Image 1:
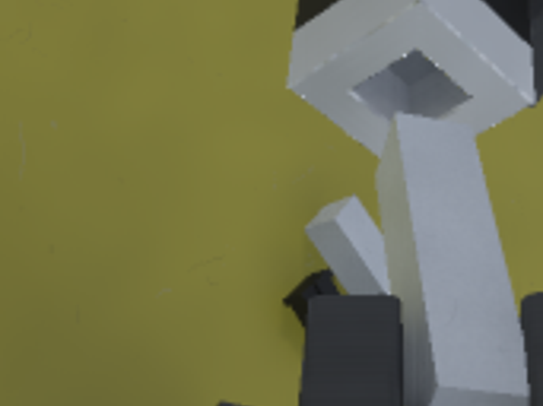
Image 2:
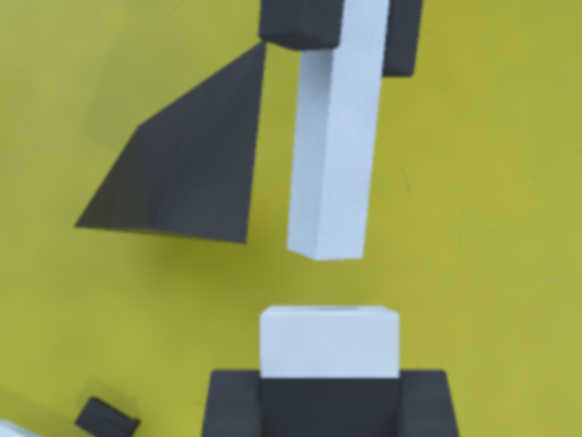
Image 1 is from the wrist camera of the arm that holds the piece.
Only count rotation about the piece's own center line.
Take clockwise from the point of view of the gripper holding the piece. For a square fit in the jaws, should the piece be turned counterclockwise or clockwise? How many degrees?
Counterclockwise, 16 degrees
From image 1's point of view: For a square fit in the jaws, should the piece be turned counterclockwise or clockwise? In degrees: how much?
Counterclockwise, 16 degrees
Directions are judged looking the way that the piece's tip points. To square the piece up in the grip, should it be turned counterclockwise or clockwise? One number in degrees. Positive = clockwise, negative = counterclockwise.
-16
